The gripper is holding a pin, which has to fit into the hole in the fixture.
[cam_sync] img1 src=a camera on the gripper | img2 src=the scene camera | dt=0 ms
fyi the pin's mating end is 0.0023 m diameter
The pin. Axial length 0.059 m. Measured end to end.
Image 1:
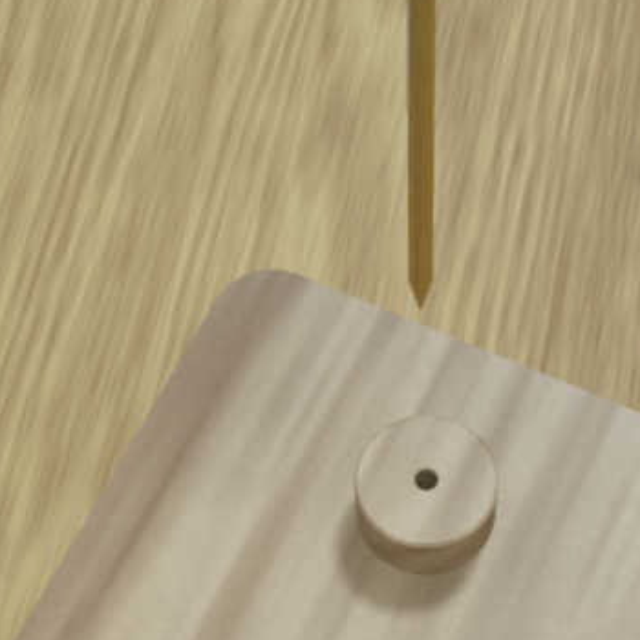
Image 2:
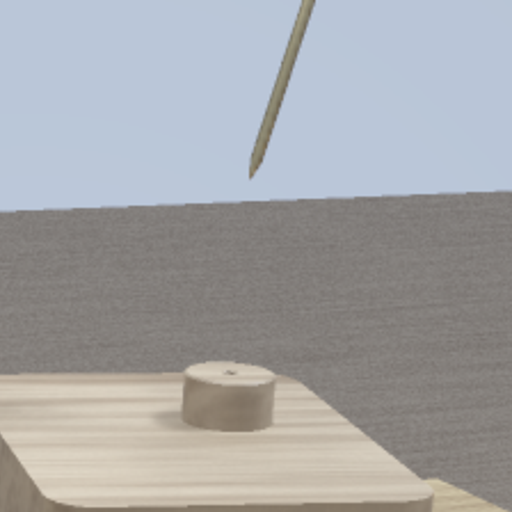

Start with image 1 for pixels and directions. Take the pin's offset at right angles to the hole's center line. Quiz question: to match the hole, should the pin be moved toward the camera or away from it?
Toward it

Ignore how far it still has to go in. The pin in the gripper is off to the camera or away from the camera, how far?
Away from the camera, 2.3 mm.

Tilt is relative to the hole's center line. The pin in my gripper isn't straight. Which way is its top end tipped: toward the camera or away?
Away from the camera.
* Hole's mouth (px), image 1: (426, 479)
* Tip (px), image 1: (420, 307)
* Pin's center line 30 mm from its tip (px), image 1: (421, 23)
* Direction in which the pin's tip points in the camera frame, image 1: [0.00, 0.66, 0.75]
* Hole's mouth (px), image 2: (230, 372)
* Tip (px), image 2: (250, 179)
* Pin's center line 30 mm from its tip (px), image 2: (302, 19)
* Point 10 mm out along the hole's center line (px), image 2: (233, 319)
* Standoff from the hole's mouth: 35.5 mm
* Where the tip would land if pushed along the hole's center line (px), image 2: (237, 370)
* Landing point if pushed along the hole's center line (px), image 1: (420, 461)

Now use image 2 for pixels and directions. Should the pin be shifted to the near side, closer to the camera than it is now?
Yes

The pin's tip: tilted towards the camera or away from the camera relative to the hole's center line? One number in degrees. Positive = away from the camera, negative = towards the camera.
-13

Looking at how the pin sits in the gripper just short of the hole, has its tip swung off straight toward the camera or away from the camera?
Its tip has swung 13° toward the camera.
